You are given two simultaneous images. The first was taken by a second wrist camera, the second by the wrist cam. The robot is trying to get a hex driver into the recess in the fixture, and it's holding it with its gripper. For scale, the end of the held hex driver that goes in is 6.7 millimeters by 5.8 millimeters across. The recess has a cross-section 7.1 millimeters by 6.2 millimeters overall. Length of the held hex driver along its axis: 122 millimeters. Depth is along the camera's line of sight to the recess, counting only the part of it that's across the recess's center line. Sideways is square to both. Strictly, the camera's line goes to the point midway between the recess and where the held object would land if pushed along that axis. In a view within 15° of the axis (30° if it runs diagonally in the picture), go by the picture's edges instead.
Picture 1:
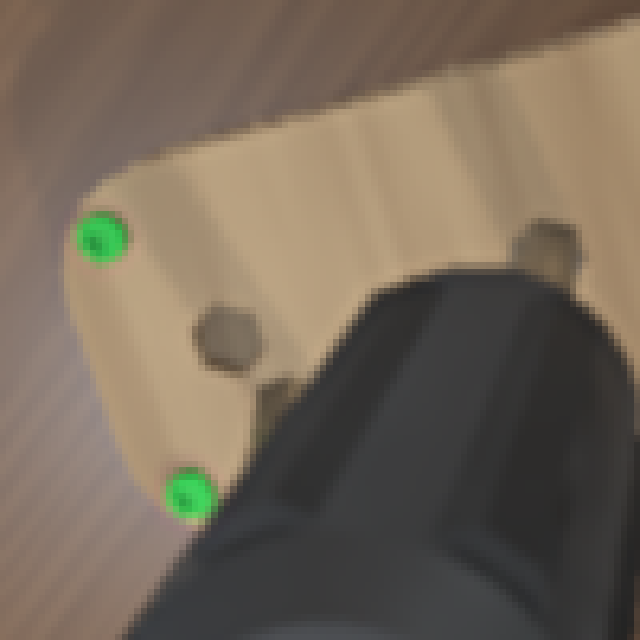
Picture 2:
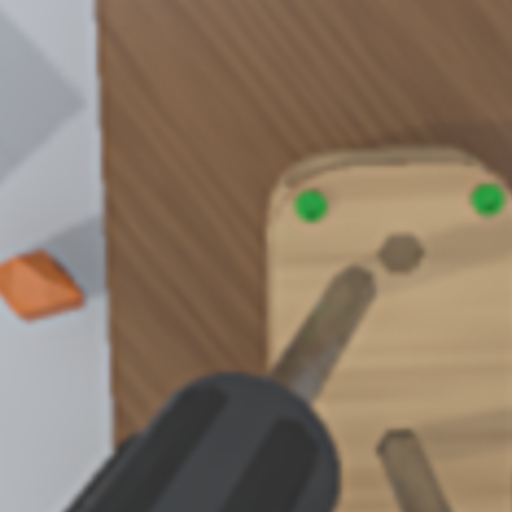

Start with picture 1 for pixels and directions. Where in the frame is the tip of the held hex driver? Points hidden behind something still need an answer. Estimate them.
(289, 400)
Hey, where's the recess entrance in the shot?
(228, 340)
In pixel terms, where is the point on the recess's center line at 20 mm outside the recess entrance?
(176, 396)
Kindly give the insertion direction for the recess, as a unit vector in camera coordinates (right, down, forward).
[0.04, -0.28, 0.96]
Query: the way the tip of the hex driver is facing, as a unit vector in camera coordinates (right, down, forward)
[-0.04, -0.58, 0.81]
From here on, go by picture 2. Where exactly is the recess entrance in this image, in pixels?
(401, 254)
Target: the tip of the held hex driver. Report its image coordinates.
(356, 284)
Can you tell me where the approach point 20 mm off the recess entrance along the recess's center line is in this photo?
(429, 299)
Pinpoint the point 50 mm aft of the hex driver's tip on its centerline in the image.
(273, 416)
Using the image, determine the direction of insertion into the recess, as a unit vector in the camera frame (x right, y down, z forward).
[0.00, -0.26, 0.97]
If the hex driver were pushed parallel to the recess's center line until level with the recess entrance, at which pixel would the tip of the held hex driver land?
(355, 281)
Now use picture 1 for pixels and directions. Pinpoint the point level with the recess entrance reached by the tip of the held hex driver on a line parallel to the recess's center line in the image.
(291, 397)
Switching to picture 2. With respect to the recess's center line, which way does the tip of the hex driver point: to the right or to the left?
right
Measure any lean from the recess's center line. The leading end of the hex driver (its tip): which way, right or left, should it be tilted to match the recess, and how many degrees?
Left, 18°
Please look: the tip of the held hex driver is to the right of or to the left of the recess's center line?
left
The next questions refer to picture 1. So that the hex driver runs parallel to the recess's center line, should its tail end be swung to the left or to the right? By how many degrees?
Hard to tell from this view: somewhere between 33° left and 29° right. A closer look or another angle would help.
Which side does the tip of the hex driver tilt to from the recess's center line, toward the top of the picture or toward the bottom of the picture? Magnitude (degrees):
Can't tell exactly from this view: probably between 64° up and 2° up. I'd look again from closer, or from another side.
